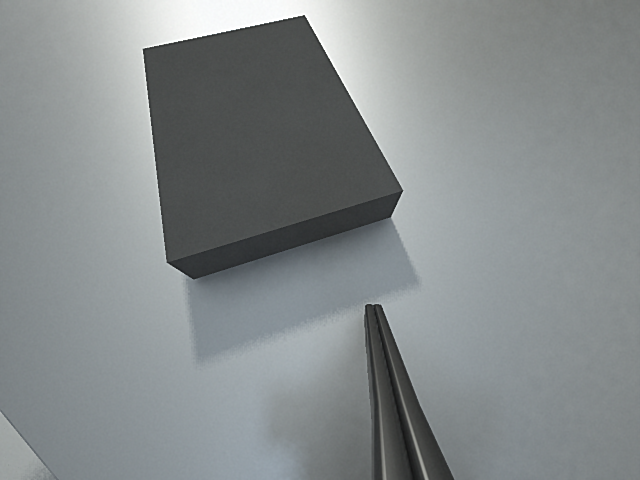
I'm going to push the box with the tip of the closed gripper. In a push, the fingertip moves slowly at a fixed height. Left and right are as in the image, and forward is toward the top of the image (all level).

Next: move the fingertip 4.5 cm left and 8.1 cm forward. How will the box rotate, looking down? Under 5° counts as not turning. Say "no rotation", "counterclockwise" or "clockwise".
no rotation
